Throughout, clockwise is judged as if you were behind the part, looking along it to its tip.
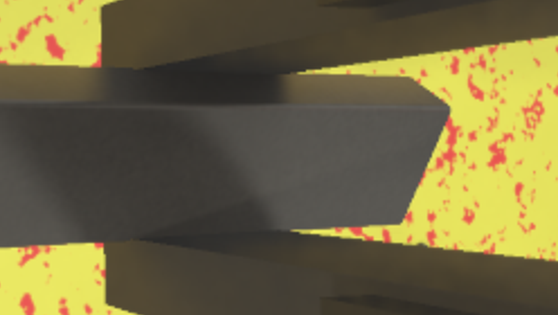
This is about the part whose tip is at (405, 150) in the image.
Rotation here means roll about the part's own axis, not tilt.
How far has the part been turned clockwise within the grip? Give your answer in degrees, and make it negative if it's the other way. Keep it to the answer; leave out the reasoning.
31
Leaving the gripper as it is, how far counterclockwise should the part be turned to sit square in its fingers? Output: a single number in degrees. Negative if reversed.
31
